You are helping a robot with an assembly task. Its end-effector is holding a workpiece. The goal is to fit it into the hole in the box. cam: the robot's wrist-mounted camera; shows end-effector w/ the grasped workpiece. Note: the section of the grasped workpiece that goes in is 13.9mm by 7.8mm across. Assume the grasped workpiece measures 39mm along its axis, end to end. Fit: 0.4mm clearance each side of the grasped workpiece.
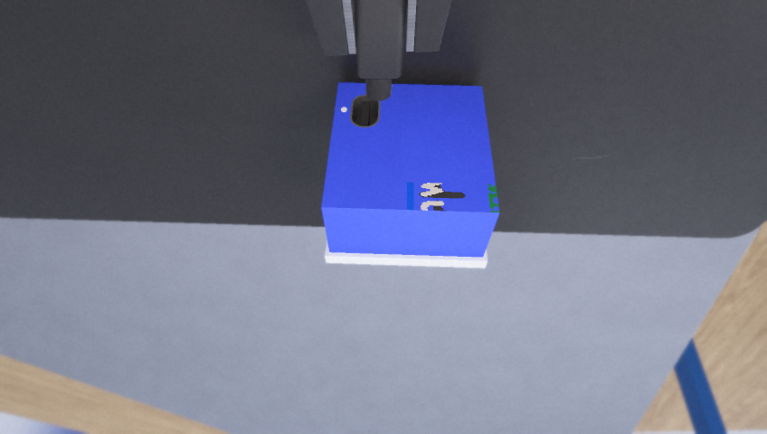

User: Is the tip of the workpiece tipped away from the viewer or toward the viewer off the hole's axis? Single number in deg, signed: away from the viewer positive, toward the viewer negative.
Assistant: 1.1
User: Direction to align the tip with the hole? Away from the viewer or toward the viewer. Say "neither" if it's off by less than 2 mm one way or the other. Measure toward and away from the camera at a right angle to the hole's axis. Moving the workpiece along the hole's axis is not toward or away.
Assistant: neither
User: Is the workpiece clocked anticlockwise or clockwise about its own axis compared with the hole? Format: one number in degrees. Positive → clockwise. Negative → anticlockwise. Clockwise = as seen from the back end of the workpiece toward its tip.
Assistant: -3.4
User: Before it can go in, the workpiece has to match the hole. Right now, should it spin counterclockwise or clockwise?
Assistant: clockwise
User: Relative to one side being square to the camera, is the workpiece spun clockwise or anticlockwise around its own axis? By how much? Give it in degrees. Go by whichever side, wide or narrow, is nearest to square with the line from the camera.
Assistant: Anticlockwise, 1.9 degrees
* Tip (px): (378, 86)
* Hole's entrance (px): (365, 110)
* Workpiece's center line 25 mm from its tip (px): (379, 11)
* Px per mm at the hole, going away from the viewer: 2.1
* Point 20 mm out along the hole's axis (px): (363, 58)
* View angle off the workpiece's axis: 49.8 degrees
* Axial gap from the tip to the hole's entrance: 10 mm
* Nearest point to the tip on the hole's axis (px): (364, 85)
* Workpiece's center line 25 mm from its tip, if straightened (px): (378, 10)
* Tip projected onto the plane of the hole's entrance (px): (378, 111)
